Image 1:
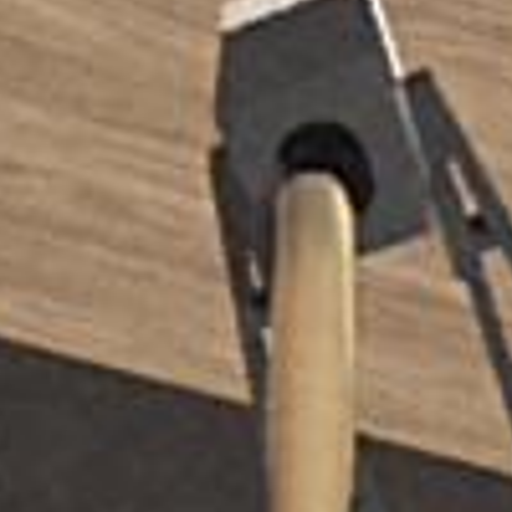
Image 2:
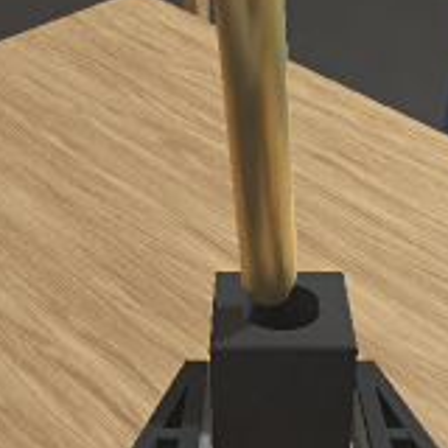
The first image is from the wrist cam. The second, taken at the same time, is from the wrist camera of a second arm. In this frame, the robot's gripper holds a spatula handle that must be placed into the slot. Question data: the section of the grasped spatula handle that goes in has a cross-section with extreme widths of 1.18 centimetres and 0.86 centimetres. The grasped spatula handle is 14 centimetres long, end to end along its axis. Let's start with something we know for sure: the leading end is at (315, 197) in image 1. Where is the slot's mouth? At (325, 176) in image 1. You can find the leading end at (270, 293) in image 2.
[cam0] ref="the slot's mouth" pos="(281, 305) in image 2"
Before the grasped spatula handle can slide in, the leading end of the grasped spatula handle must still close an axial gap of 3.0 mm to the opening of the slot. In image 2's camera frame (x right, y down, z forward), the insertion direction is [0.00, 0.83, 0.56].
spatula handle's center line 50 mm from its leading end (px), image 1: (310, 434)
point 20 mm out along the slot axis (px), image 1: (328, 238)
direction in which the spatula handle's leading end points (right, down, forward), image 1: [0.04, -0.72, 0.70]
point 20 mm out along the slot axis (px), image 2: (283, 189)
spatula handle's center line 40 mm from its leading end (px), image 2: (252, 41)
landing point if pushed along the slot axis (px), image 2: (270, 309)
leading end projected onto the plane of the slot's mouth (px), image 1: (315, 188)
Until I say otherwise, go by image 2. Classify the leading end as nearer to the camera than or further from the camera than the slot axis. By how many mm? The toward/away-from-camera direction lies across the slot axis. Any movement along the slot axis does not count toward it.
nearer, 1.2 mm
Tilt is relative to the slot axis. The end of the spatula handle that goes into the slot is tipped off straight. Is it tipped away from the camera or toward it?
away
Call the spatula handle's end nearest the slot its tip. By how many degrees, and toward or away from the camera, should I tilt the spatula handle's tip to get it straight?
7 degrees, toward the camera.
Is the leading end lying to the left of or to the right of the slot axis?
left
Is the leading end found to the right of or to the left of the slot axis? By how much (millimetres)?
left, 1.8 mm
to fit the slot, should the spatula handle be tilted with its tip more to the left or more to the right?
left
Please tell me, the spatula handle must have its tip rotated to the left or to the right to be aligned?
To the left.
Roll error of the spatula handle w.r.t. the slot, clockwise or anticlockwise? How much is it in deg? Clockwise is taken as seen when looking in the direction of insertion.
clockwise, 3 degrees
